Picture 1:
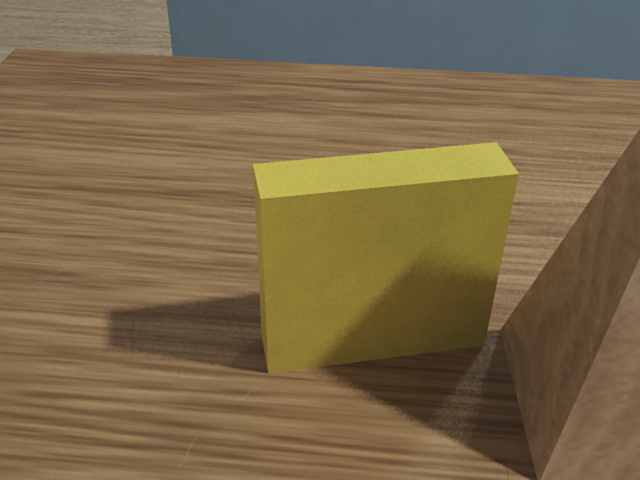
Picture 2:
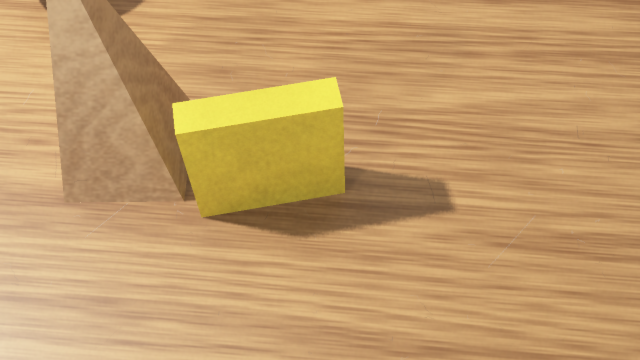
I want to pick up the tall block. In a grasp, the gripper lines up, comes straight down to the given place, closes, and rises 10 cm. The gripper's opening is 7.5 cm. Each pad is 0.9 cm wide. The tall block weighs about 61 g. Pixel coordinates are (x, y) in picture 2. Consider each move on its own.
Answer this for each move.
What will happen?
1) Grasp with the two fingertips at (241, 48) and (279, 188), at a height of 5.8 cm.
It's held firmly, and lifts cleanly.
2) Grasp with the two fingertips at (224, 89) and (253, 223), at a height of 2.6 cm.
It's held firmly, and lifts cleanly.
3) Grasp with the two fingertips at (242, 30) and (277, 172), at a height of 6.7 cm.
The fingers miss it, and close on air.
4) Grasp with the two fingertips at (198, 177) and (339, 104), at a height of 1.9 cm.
A finger hits the tall block on the way in.
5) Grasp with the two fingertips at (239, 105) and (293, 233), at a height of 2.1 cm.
It's held firmly, and lifts cleanly.
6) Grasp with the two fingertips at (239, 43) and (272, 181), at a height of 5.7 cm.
It's held firmly, and lifts cleanly.
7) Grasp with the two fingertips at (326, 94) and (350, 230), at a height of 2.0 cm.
It's held firmly, and lifts cleanly.
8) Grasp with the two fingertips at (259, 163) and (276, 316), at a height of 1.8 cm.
A finger hits the tall block on the way in.
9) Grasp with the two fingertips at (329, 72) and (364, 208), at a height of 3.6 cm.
It's held firmly, and lifts cleanly.
